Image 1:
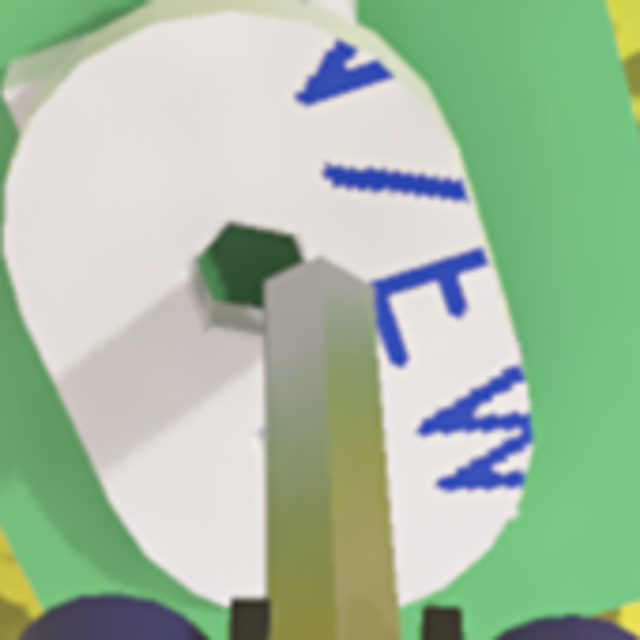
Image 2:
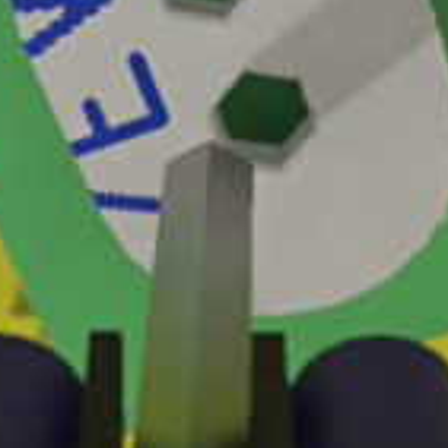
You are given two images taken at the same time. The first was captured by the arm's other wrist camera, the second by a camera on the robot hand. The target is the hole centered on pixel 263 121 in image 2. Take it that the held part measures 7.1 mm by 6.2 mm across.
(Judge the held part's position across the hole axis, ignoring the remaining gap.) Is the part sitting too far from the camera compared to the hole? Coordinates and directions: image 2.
Yes

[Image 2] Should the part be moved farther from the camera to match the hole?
No

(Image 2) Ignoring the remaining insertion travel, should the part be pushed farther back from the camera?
No.

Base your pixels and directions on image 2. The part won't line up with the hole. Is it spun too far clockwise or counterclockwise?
It's spun 22° too far clockwise.

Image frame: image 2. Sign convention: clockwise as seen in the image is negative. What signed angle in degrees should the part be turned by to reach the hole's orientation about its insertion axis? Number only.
22

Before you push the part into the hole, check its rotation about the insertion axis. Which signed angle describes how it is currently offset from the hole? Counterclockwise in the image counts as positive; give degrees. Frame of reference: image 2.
-22°

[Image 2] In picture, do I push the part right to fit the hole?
Yes

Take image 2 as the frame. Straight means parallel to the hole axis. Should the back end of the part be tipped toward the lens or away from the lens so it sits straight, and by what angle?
Away from the lens, 2°
